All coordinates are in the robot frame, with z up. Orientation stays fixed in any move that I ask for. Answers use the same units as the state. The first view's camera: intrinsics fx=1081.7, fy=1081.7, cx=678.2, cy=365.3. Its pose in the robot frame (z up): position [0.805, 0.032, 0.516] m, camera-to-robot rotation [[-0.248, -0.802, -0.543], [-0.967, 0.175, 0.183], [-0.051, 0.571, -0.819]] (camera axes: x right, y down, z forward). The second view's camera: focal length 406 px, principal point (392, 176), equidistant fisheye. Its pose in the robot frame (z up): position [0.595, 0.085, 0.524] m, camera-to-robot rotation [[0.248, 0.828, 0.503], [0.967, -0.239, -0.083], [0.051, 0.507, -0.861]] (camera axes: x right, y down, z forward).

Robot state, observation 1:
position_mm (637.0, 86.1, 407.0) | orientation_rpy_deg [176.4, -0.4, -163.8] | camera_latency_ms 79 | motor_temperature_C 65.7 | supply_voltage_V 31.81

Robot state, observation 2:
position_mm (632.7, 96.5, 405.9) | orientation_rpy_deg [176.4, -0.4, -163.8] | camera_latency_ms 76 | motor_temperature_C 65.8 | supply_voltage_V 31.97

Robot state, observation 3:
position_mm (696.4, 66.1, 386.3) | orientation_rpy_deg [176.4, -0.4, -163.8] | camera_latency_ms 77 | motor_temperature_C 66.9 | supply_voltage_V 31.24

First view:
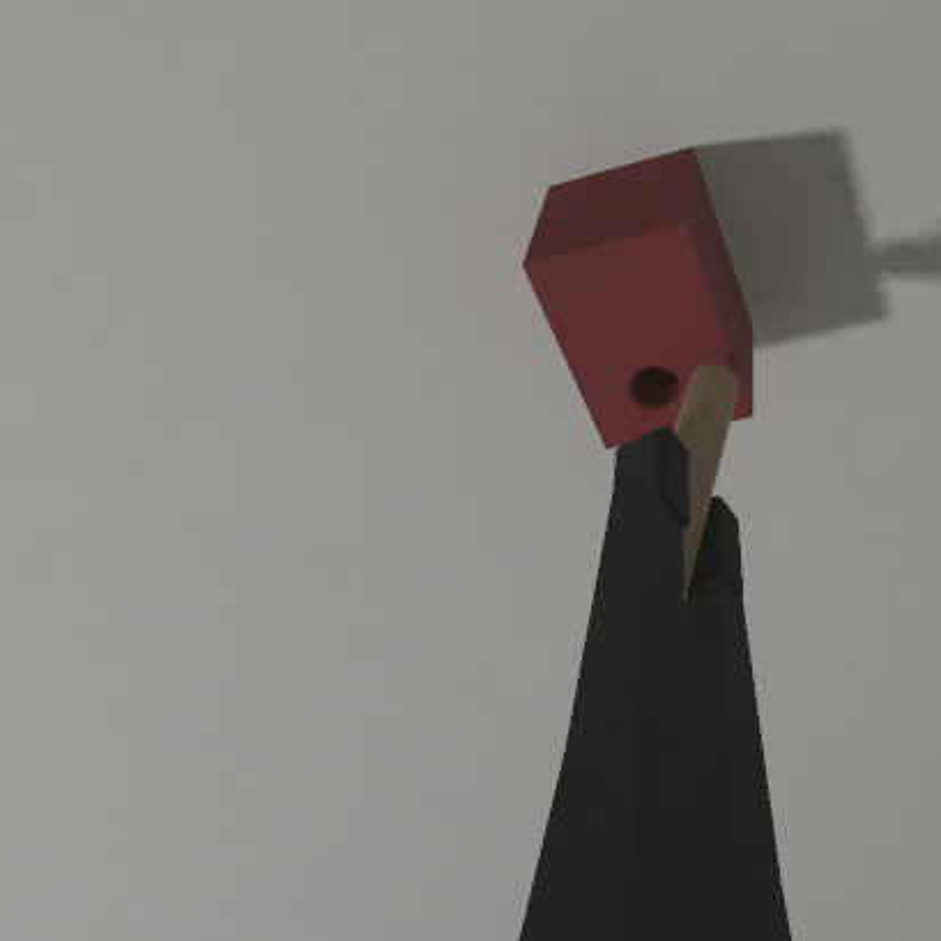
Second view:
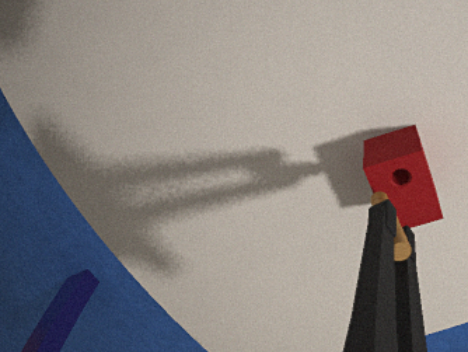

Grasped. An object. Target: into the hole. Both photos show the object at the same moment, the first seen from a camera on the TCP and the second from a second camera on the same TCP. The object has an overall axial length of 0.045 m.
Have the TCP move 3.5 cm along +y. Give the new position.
(696.4, 101.1, 386.3)

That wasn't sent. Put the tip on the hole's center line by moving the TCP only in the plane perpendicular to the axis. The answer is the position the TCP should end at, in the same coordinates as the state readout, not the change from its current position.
(692.0, 78.3, 386.3)
